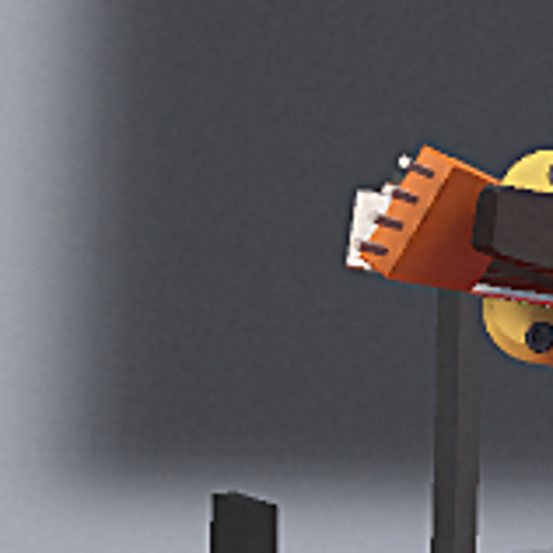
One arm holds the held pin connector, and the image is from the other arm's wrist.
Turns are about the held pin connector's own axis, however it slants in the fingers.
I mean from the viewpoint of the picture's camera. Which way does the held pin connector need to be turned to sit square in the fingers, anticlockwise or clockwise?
anticlockwise
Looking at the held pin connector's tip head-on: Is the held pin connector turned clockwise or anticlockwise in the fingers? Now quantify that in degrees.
clockwise, 24°
